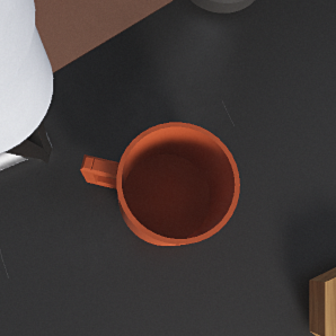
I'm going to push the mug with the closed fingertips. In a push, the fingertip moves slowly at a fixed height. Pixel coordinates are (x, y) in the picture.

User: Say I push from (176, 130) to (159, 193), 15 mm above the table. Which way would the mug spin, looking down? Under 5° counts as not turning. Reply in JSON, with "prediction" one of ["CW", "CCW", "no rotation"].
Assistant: {"prediction": "no rotation"}
